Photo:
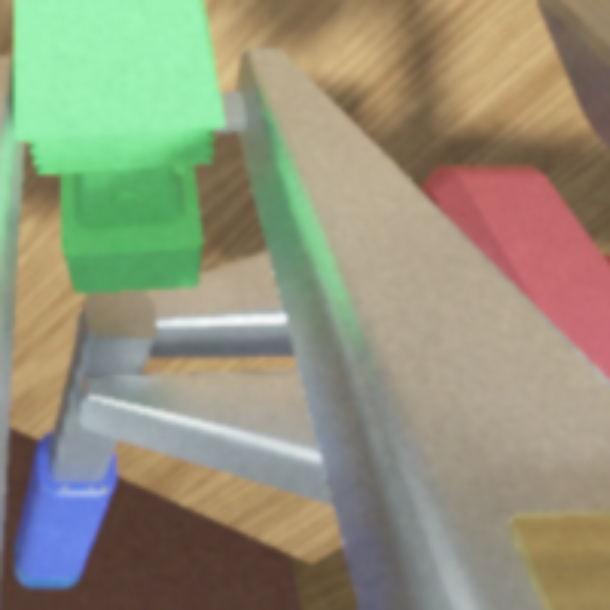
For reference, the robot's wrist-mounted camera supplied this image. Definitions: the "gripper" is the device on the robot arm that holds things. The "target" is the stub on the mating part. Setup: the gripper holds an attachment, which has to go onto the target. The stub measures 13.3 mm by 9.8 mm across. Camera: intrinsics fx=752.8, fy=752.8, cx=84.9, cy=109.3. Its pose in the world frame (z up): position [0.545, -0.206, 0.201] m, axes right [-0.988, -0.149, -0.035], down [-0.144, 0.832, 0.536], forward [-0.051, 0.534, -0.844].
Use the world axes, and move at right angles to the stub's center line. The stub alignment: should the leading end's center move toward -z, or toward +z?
+z

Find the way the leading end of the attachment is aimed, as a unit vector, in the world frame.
[-0.22, 0.90, -0.38]

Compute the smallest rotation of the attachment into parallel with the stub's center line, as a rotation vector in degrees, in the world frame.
[15, -2, -13]

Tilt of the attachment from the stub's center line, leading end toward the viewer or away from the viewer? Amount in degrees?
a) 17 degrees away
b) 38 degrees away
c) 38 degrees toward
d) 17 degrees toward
a

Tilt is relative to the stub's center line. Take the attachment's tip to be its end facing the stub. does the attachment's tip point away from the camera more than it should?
yes

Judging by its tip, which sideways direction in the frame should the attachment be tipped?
Left

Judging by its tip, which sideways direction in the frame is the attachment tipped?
Right

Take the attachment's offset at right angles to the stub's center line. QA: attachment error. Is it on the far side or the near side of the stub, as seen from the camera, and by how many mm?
Far side, 1.1 mm

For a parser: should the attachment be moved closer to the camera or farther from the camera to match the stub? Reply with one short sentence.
It should be moved closer to the camera.

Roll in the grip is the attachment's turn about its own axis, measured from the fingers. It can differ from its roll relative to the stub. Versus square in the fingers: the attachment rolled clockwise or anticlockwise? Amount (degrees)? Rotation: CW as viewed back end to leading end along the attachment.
1 degree clockwise
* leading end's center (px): (133, 243)
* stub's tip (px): (121, 314)
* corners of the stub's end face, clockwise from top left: (84, 290), (153, 293), (159, 338), (87, 336)
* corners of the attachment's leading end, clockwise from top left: (72, 201), (190, 194), (200, 288), (73, 295)
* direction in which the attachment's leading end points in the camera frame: [0.10, 0.58, 0.81]
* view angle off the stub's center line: 36 degrees
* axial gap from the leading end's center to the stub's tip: 18.6 mm
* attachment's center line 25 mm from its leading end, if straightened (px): (164, 136)
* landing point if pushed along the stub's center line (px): (115, 307)
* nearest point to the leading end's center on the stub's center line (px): (140, 250)
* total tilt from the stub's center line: 20 degrees
